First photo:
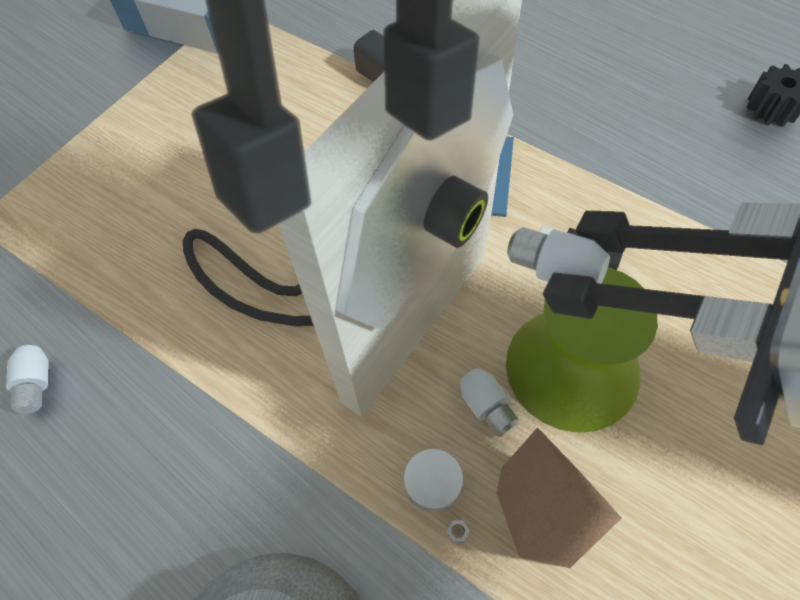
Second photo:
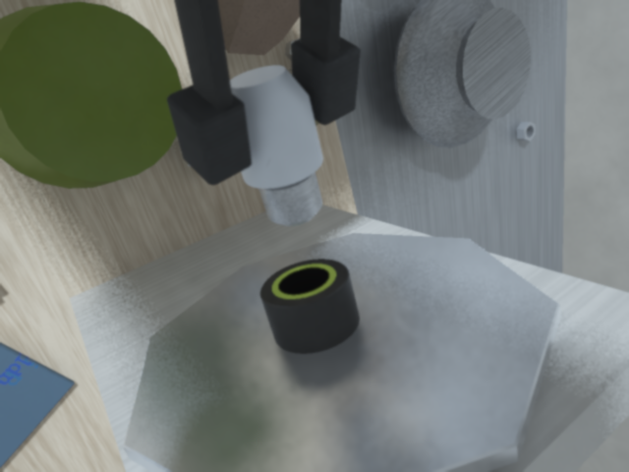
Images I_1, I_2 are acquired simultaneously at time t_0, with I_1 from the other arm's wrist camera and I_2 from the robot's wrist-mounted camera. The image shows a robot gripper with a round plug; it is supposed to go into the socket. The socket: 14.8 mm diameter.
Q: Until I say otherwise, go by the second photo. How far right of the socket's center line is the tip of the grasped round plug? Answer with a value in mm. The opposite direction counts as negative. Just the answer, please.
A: 3
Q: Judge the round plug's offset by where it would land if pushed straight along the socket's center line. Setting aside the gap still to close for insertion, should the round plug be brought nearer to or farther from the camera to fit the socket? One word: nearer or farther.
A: farther
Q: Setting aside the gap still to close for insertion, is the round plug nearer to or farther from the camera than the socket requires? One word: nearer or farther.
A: nearer
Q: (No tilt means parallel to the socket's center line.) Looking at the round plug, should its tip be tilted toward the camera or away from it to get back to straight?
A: toward
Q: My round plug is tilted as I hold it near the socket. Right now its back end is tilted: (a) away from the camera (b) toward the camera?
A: b
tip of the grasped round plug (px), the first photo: (512, 243)
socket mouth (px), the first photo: (472, 220)
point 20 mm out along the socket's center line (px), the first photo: (515, 243)
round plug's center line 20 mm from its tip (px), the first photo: (561, 258)
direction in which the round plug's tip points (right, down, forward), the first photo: [-0.85, -0.33, 0.41]
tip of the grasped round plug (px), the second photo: (296, 214)
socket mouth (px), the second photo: (303, 280)
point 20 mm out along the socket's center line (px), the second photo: (285, 214)
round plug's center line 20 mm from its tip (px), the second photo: (276, 144)
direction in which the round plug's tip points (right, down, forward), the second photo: [0.22, 0.79, 0.56]
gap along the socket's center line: 20 mm
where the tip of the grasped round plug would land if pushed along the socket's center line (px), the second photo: (314, 280)
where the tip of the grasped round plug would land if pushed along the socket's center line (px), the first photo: (469, 220)
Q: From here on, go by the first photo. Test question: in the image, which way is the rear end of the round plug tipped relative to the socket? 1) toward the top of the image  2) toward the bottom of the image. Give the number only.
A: 1
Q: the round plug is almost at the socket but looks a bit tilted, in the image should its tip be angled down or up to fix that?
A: its tip should be angled up.
